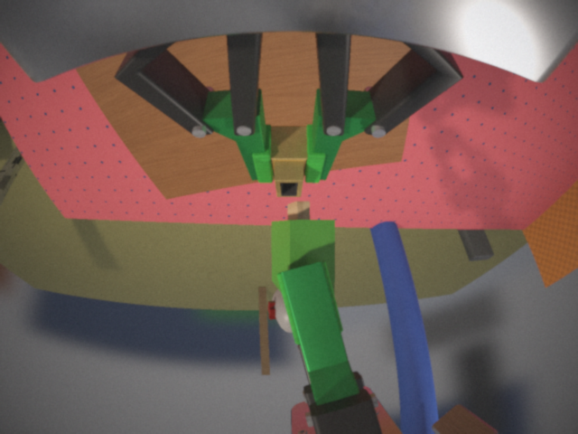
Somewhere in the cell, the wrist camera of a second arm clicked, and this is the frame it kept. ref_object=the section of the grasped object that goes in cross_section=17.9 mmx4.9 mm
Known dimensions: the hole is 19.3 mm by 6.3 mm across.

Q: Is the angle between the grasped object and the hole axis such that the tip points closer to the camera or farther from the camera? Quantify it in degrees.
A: 9 deg closer

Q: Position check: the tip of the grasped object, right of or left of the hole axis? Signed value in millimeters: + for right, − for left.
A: +3.7

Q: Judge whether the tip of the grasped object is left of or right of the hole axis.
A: Right

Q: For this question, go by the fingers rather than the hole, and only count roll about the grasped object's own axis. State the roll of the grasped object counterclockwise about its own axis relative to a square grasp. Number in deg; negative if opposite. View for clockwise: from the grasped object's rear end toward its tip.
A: -12
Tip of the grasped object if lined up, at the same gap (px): (288, 204)
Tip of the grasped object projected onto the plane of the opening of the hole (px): (297, 187)
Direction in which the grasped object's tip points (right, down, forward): [-0.01, -1.00, 0.03]

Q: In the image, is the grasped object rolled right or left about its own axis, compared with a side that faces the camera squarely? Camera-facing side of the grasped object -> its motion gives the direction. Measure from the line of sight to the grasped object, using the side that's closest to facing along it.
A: Right

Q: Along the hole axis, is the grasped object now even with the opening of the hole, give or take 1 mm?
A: No
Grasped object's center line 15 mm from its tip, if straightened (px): (298, 239)
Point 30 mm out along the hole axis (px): (288, 260)
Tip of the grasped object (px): (297, 202)
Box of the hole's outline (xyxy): [281, 182, 296, 195]

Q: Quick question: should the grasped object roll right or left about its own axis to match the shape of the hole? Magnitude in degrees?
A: 12 deg left
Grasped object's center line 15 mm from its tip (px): (298, 239)
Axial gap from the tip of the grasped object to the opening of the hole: 6.6 mm
